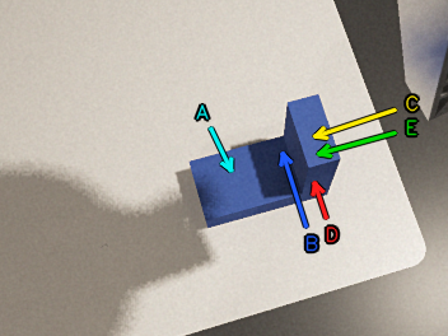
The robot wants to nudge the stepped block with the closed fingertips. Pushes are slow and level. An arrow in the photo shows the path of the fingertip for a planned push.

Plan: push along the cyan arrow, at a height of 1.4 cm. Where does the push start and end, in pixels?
From [210, 128] to [231, 170]

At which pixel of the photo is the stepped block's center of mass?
[276, 167]

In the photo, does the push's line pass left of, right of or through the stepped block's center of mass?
Left of it

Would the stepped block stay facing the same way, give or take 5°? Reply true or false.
false
